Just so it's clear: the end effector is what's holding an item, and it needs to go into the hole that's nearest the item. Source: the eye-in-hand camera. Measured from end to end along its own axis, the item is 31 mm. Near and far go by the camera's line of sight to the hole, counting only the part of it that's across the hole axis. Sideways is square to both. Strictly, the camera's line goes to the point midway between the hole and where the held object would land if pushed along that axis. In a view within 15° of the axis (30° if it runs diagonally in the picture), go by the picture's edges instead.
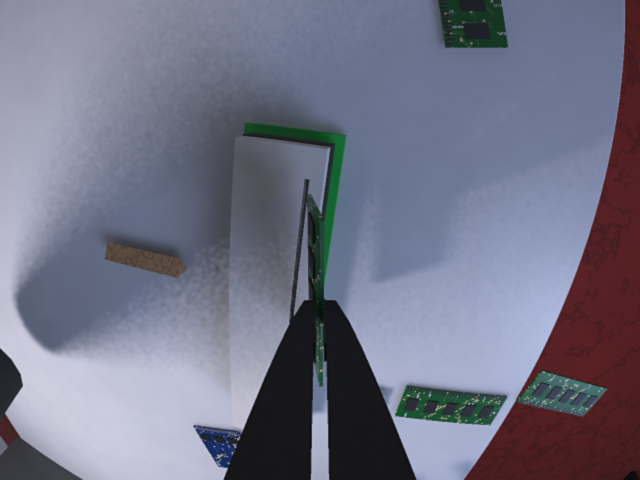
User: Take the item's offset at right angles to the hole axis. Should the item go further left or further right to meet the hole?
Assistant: left

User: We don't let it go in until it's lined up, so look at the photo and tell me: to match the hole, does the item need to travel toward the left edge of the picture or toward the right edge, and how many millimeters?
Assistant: Toward the left edge, 8.5 mm

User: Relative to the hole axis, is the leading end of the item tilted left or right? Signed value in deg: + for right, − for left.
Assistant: -18

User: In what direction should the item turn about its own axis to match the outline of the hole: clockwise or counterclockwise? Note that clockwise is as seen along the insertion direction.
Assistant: Clockwise

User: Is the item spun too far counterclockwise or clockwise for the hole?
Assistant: Counterclockwise

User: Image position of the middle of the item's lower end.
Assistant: (309, 276)

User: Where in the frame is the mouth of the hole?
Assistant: (297, 258)

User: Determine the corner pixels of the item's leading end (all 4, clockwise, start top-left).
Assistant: (307, 197), (311, 197), (312, 338), (309, 339)

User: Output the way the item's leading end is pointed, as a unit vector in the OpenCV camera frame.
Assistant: [-0.16, -0.39, 0.91]

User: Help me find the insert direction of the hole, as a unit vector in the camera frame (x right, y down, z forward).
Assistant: [0.17, -0.36, 0.92]

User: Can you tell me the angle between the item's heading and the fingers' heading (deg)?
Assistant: 9°

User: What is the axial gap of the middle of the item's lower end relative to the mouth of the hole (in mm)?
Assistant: 9.7 mm

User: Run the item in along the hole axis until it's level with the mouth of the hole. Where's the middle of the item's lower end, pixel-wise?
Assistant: (314, 266)

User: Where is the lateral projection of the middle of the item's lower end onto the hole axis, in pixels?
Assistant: (292, 267)

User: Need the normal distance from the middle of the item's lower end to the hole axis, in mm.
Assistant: 8.5 mm
